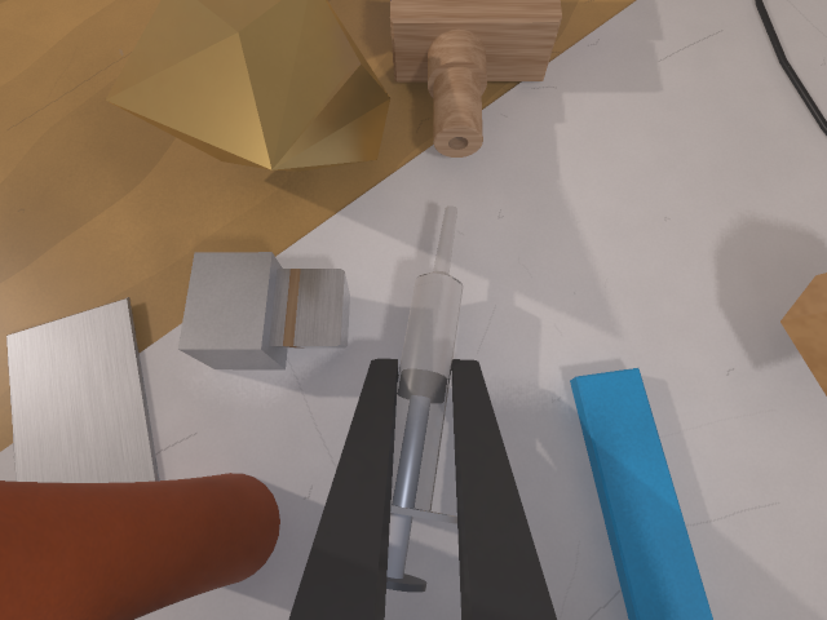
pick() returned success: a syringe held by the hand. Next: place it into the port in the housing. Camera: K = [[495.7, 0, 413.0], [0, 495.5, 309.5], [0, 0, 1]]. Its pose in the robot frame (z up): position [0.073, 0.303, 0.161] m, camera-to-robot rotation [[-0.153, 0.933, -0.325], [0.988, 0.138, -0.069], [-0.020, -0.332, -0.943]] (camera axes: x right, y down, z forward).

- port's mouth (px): [458, 143]
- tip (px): [451, 209]
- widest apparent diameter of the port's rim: 20 px
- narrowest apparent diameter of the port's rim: 13 px
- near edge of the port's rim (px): [458, 136]
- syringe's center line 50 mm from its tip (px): [425, 369]
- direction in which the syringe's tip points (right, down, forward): [0.17, -0.92, 0.35]
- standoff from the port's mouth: 22.2 mm
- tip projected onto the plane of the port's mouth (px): [450, 147]
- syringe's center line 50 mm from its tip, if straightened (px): [453, 373]
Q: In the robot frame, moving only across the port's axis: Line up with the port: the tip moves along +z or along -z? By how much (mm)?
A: +z, 2.1 mm
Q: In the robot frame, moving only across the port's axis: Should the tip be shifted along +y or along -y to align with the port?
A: +y
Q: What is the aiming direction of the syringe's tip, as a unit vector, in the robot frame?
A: [-1.00, 0.01, -0.03]
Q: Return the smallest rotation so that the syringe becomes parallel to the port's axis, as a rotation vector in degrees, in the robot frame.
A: [0, 2, 9]
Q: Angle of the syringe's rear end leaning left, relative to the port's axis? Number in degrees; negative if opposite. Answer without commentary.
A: 9
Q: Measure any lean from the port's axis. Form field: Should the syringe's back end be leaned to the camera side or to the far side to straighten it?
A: The back end should be leaned 2° to the far side.
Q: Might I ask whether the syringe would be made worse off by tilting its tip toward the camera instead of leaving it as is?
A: No
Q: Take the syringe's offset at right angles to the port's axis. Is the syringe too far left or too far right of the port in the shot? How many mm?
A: Left, 2.4 mm
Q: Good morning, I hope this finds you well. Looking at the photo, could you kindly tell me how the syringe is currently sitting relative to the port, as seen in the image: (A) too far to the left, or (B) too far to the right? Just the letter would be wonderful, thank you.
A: A
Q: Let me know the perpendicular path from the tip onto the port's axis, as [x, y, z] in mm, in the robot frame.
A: [-0.3, 2.2, 2.1]
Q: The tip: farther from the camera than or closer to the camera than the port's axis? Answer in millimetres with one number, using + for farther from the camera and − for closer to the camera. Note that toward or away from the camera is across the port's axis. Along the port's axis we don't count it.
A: 2.0
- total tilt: 9°
